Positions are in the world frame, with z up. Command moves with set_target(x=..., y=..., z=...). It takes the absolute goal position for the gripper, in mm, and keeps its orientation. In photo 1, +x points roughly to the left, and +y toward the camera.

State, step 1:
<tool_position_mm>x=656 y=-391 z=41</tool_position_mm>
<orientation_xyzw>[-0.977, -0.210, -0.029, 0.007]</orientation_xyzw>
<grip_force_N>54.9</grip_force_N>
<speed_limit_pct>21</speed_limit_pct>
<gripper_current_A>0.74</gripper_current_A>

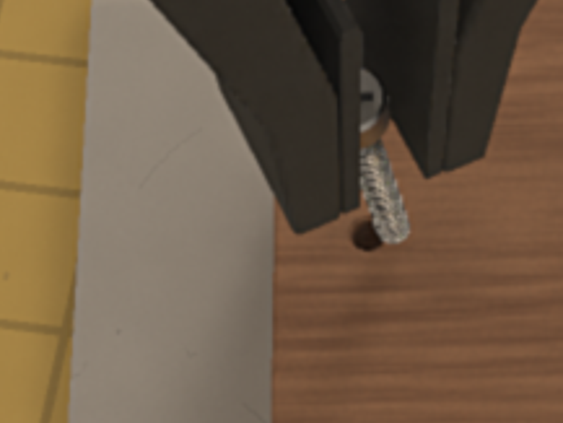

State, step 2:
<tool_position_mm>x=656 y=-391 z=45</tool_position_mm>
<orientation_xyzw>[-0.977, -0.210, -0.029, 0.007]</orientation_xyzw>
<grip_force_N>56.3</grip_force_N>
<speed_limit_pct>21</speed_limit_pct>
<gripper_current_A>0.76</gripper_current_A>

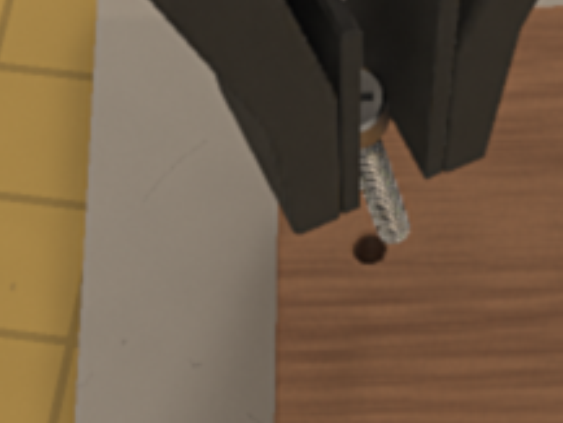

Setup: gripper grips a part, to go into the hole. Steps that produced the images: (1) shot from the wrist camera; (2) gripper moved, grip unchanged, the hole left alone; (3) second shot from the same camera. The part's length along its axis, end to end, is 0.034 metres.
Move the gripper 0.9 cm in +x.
set_target(x=665, y=-391, z=45)
